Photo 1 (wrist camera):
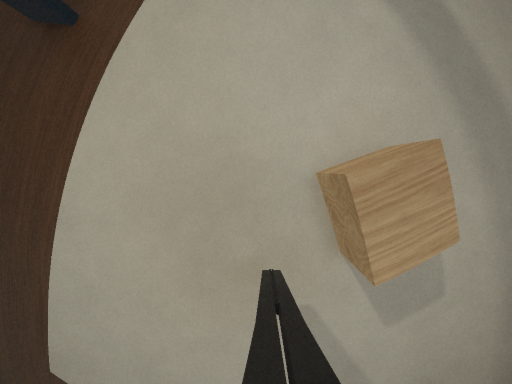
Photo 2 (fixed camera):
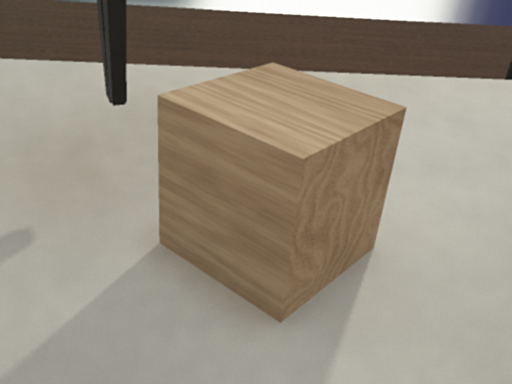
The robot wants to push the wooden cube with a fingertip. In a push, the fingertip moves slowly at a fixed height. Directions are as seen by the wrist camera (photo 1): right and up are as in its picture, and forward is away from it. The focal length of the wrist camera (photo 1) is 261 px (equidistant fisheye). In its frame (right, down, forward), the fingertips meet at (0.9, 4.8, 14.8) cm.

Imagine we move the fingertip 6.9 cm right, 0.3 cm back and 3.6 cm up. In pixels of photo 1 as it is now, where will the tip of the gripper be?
(383, 211)

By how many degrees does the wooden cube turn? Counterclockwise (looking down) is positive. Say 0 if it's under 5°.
0

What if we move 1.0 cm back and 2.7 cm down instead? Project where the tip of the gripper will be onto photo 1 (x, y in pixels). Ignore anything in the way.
(271, 322)

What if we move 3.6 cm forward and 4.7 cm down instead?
(267, 316)
